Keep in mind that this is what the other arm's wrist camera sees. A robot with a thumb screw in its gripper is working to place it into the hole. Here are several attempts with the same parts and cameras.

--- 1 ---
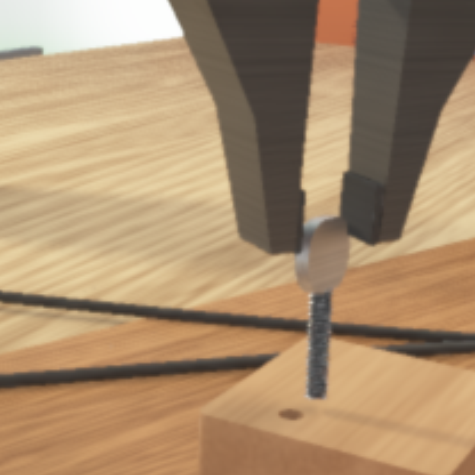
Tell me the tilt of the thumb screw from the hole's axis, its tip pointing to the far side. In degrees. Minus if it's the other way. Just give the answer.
-8

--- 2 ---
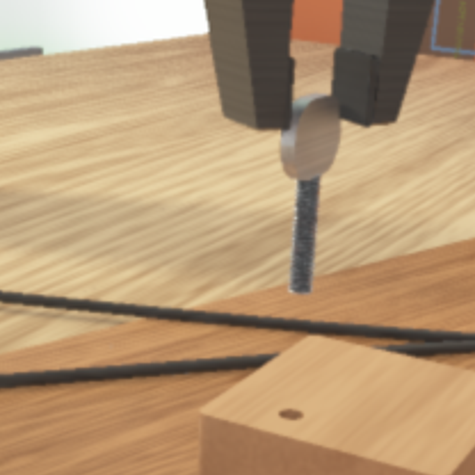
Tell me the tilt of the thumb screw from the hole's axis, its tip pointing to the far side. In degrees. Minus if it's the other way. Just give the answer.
0

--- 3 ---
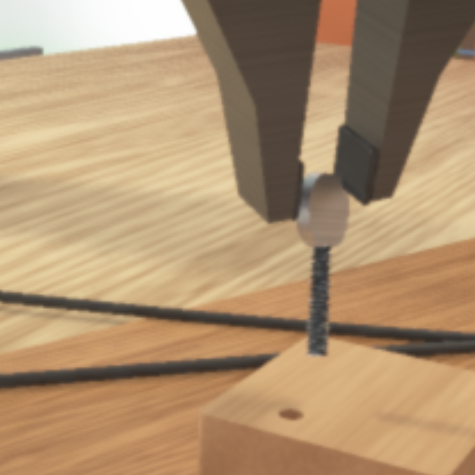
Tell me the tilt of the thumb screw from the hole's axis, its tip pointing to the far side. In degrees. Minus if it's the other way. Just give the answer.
-15

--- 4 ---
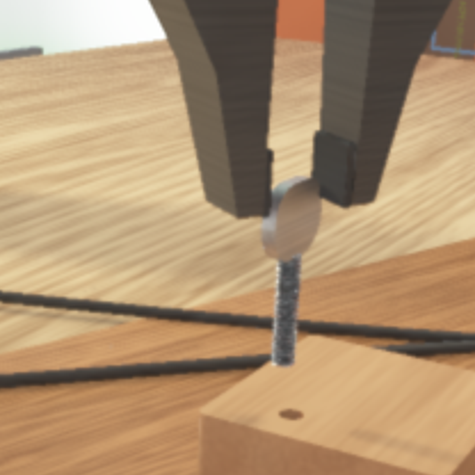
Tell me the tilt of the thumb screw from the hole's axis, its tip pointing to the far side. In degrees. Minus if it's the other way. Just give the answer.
0

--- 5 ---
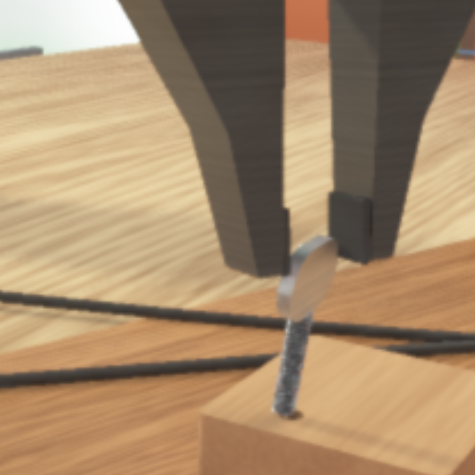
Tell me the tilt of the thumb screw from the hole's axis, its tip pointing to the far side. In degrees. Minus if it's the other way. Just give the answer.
6

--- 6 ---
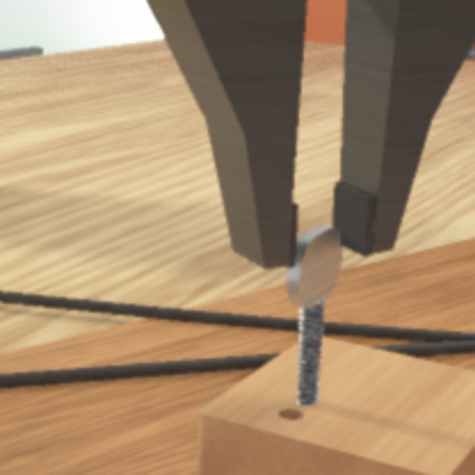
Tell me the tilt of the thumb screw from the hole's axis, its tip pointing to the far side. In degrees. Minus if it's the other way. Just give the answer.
1

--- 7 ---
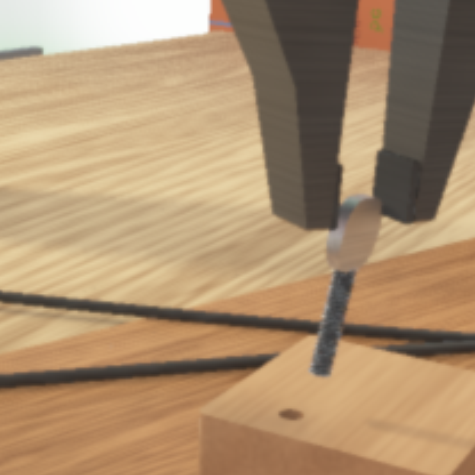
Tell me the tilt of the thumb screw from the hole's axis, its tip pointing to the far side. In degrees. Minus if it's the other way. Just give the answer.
-5

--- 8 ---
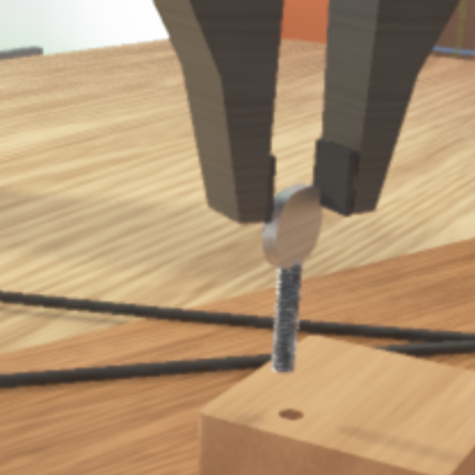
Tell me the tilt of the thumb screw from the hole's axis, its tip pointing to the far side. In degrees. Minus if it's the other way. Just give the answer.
0
